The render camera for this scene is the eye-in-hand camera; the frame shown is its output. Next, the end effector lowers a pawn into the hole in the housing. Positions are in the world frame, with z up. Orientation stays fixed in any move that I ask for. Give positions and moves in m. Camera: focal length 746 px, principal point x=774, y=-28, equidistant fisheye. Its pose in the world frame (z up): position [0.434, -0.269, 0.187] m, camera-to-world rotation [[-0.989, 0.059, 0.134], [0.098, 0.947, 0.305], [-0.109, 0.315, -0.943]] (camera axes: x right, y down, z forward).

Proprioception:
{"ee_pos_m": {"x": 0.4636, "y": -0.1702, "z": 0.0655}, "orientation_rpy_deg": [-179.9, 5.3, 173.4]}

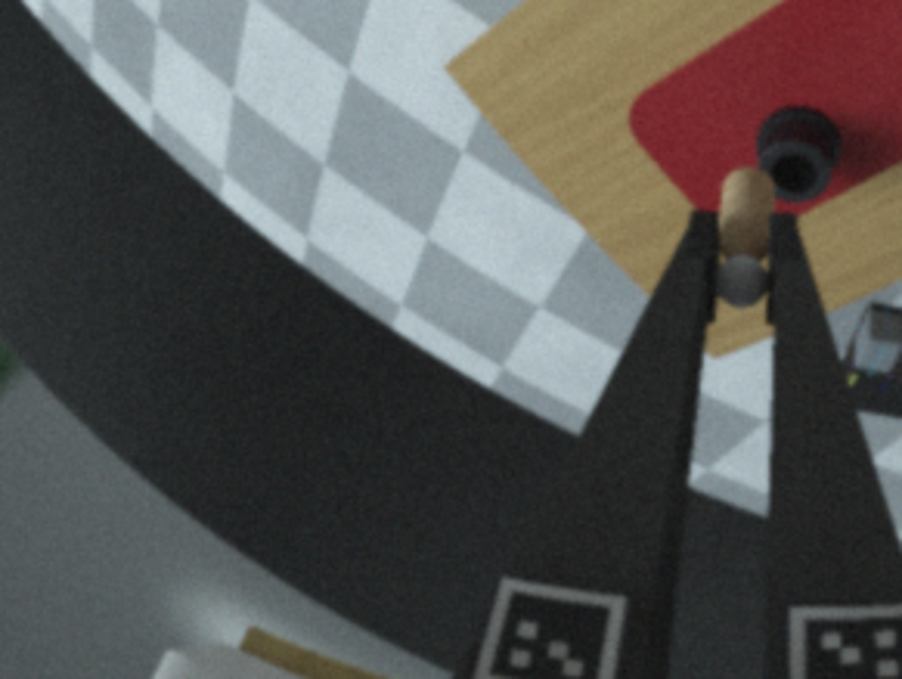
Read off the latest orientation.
[-179.9, 5.3, 173.4]
